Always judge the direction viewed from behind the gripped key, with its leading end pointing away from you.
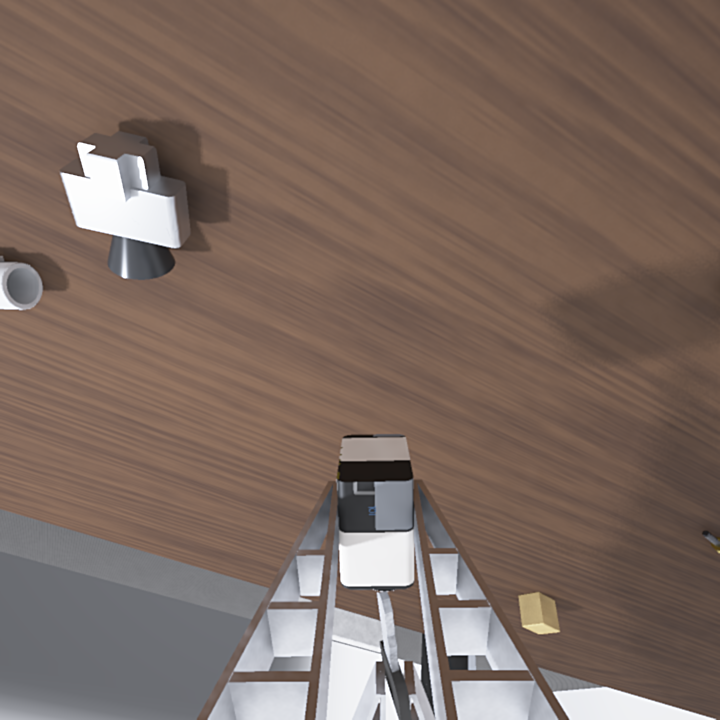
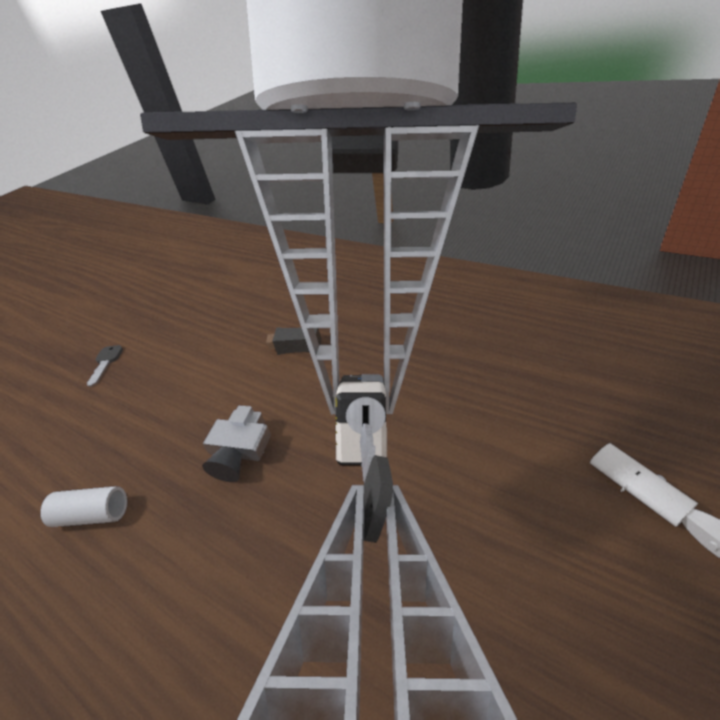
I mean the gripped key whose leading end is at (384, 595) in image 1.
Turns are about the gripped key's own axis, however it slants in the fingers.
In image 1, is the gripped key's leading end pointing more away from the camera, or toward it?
toward
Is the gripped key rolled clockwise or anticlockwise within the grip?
clockwise
